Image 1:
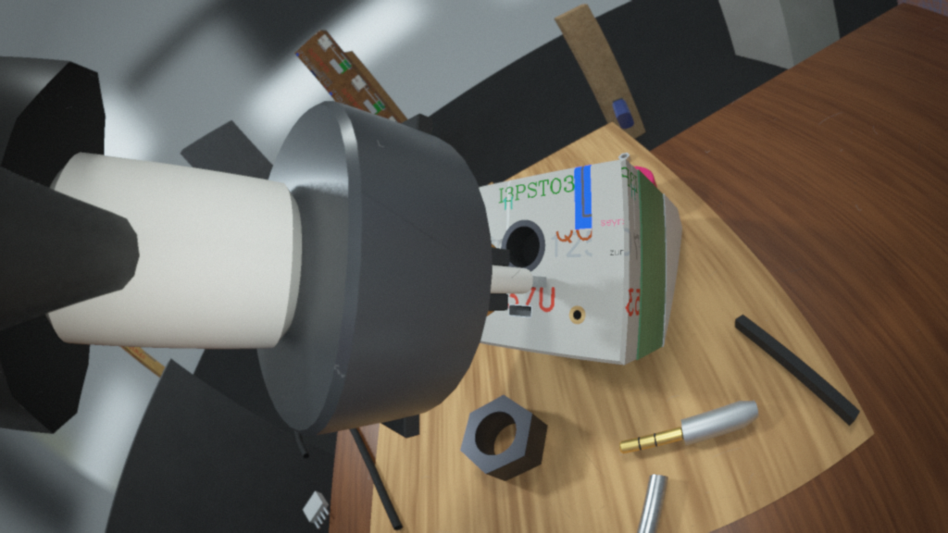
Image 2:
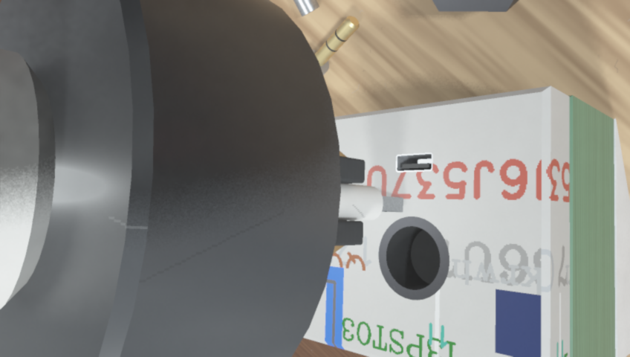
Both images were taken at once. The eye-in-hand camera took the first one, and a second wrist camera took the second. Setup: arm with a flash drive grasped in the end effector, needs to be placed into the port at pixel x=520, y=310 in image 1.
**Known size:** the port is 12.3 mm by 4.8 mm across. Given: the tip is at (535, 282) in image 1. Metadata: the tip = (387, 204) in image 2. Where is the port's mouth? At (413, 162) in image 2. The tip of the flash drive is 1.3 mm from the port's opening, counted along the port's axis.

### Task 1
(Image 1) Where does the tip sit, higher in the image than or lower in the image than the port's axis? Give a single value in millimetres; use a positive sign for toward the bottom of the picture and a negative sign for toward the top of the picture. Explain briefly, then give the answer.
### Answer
Tip at (535, 282), port at (520, 310)
Gap along the axis ≈ 1.3 mm
Pushed straight in, it lands at (536, 282)
Its miss has a component of 28.9 px toward the top of the picture
Scale that way ≈ 2.26 px/mm
Offset = 28.9 / 2.26 = 12.8 mm
Answer: -12.8

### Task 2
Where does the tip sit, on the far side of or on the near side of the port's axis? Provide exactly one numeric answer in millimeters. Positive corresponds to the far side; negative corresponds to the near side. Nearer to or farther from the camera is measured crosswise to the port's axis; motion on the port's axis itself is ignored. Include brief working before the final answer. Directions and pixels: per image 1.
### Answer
Image 1: tip at (535, 282), port at (520, 310)
Image 2: tip at (387, 204), port at (413, 162)
Let g be the gap along the axis, d the offset away from image 1's camera, and s the offset downward in image 1
s ≈ -12.8 mm
In image 1 it looks -7.0 mm out along the axis: 0.6 g + 0.8 d + 0.05 s = -7.0
In image 2 it looks 5.8 mm out along the axis: 0.55 g - 0.82 d + 0.17 s = 5.8
Solving: g = 1.3 mm, d = -8.9 mm
Answer: -8.9
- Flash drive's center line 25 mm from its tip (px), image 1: (497, 279)
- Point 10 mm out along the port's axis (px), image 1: (506, 311)
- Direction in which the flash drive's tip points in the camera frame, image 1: [0.69, 0.07, 0.72]
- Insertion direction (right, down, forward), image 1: [0.69, 0.08, 0.72]
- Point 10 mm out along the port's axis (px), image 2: (394, 159)
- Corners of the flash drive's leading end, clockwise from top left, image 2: (372, 197), (403, 197), (403, 212), (372, 211)
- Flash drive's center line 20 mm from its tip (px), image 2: (346, 202)
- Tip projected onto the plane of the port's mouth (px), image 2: (390, 204)

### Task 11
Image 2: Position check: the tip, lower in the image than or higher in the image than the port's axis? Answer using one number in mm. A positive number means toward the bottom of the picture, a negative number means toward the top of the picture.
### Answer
13.8

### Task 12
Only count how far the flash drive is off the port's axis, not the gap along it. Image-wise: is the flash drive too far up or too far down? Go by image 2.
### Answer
Too far down
